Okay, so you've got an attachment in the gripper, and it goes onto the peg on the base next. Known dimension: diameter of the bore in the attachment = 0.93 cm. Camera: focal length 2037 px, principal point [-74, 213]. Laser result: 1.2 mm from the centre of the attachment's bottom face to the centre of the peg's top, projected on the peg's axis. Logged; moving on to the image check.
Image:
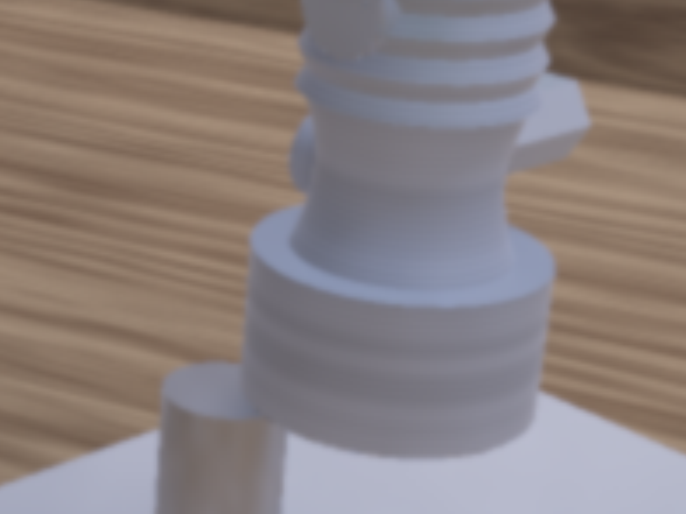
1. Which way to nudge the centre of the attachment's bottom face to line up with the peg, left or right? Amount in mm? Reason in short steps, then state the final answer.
Leading end at [385, 395], peg at [226, 389]
Gap along the axis ≈ 1.2 mm
Pushed straight on, it lands at [383, 411]
Its miss has a component of 158.8 px right
Scale that way ≈ 15.3 px/mm
Offset = 158.8 / 15.3 = 10.4 mm
Answer: Left, 10.4 mm

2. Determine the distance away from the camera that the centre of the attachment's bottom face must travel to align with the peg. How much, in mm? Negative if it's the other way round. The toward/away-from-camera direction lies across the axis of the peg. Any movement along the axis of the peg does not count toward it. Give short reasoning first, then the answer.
Leading end at [385, 395], peg at [226, 389]
Gap along the axis ≈ 1.2 mm
Pushed straight on, it lands at [383, 411]
Its miss has a component of 5.8 px closer to the camera
Scale that way ≈ 6.59 px/mm
Offset = 5.8 / 6.59 = 0.9 mm
Answer: 0.9

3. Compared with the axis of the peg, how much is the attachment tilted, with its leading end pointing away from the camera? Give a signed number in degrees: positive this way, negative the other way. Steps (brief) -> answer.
If it were straight, the attachment would be seen about 64° from end-on
It's seen about 66° from end-on
Its back end leans 66 - 64 = 2° farther from the camera, so its leading end points closer to the camera
Answer: -2

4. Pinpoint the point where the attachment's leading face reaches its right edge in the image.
[535, 410]

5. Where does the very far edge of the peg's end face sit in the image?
[230, 362]

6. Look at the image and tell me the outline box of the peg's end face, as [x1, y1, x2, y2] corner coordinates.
[162, 362, 290, 419]

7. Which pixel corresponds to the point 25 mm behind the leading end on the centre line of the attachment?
[424, 26]

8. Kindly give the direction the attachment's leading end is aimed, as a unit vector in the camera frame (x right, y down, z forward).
[-0.02, 0.94, 0.35]

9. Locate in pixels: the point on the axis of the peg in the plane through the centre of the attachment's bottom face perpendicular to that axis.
[227, 373]

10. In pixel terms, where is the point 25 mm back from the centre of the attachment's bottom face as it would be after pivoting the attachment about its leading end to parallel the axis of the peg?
[423, 28]
